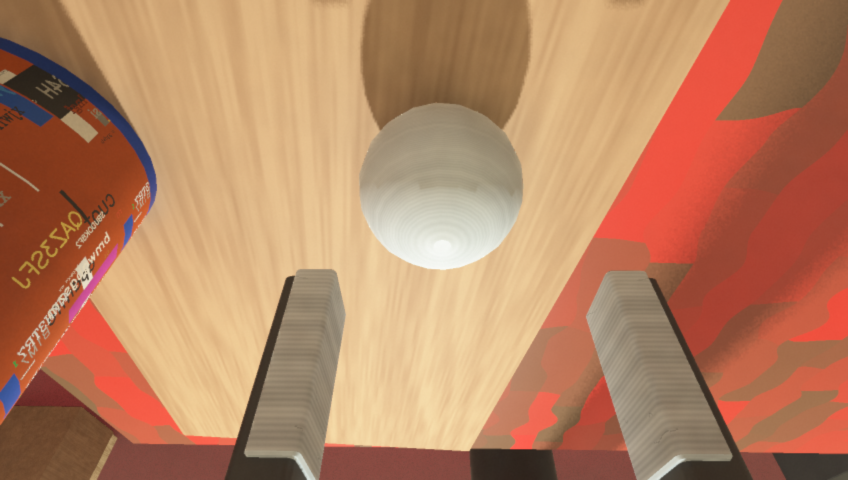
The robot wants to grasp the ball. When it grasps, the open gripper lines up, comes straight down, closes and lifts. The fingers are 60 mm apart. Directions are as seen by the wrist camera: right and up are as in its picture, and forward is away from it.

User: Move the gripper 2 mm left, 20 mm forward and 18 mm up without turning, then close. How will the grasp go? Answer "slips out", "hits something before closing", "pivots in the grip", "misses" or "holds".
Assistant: holds
